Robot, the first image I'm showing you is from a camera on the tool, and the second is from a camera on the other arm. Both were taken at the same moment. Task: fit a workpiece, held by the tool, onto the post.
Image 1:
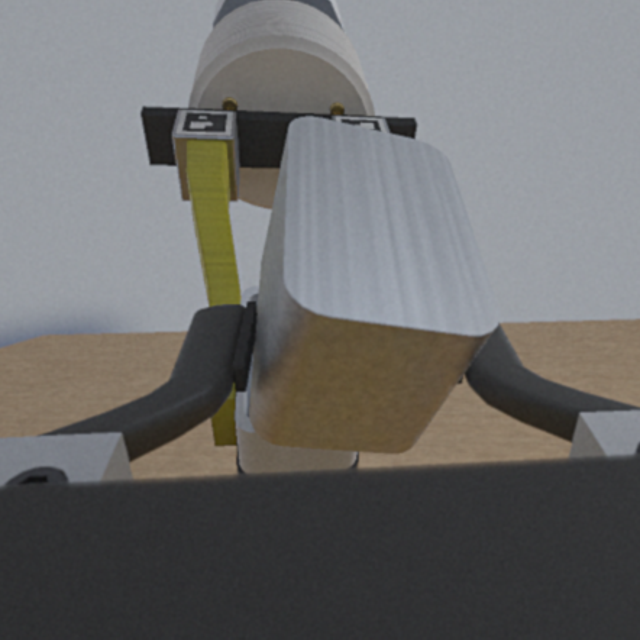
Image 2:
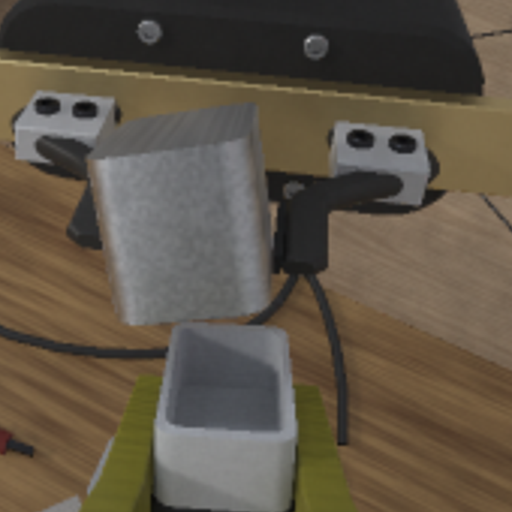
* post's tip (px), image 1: [297, 348]
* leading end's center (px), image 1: [333, 338]
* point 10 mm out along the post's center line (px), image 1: [298, 308]
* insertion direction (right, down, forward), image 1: [-0.10, 0.74, 0.66]
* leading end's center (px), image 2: [202, 277]
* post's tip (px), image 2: [227, 374]
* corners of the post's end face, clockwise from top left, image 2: [173, 321], [286, 327], [298, 443], [153, 433]
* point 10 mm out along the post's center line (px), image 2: [230, 319]
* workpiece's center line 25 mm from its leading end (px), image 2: [179, 130]
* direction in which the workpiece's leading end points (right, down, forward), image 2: [0.16, 0.95, 0.28]
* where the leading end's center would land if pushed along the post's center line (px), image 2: [200, 343]
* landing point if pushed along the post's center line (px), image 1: [328, 390]

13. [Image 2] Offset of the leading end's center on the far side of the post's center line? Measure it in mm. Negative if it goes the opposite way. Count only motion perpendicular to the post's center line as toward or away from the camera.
9.8

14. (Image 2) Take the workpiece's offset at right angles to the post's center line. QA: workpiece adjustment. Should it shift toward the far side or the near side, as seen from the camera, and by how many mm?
Near side, 9.8 mm

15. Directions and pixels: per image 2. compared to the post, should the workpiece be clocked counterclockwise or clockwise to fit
counterclockwise

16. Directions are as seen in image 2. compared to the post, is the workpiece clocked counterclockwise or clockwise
clockwise

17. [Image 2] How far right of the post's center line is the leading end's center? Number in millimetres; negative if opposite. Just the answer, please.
-4.7

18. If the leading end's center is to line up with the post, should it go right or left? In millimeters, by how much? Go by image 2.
right, 4.7 mm

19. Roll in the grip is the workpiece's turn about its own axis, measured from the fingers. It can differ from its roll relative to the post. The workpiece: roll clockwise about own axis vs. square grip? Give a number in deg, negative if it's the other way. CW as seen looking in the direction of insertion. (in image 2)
0

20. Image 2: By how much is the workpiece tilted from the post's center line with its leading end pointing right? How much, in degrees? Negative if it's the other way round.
10

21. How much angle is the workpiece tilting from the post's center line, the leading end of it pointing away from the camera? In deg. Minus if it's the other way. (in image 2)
-5

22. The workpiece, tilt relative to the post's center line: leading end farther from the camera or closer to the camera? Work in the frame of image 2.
closer
